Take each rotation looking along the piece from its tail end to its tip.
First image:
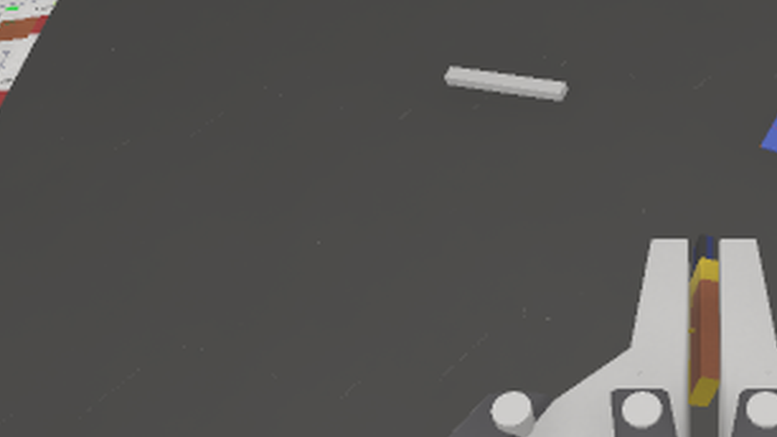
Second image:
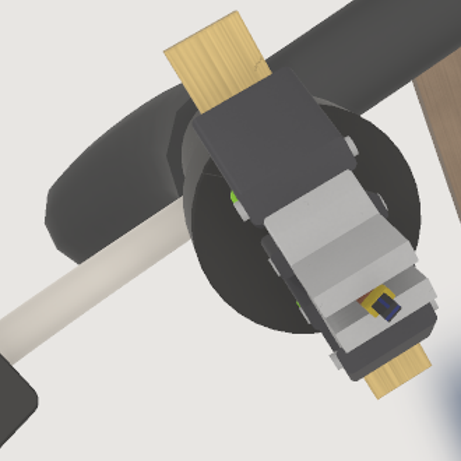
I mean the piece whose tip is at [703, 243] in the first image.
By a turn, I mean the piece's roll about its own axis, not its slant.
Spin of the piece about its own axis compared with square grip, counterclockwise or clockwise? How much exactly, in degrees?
clockwise, 17°
